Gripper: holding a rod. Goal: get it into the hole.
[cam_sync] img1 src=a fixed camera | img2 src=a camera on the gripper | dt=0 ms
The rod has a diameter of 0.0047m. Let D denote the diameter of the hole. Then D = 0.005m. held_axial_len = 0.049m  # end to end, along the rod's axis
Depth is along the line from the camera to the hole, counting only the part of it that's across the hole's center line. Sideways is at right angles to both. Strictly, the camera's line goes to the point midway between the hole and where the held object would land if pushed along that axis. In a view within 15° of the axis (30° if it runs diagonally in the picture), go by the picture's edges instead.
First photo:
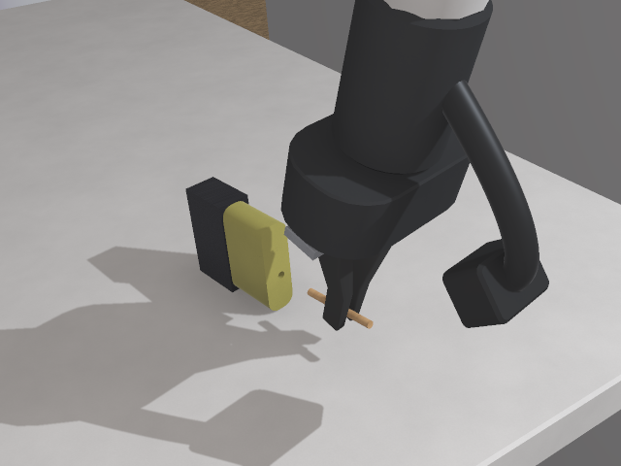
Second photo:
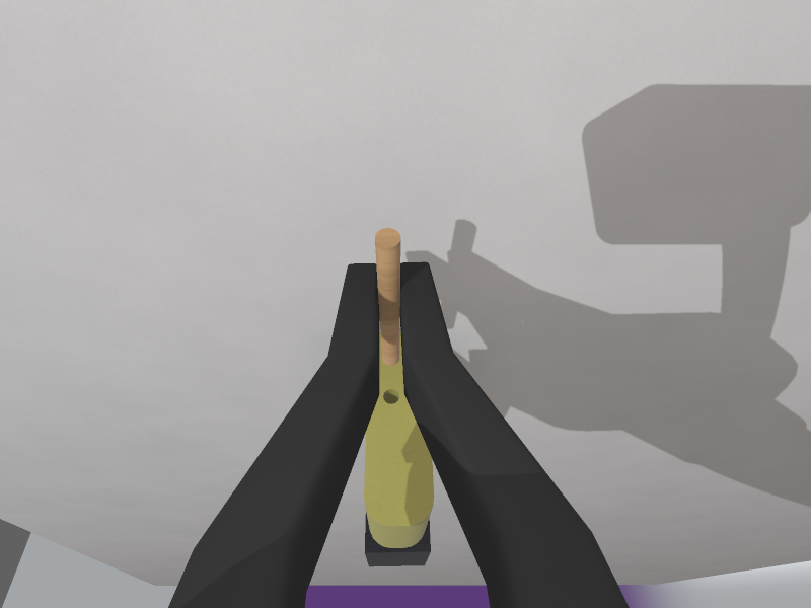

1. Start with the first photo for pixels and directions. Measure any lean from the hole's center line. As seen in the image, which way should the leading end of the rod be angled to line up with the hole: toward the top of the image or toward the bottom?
top
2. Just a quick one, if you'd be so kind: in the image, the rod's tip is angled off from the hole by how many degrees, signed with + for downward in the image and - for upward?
+2.1°
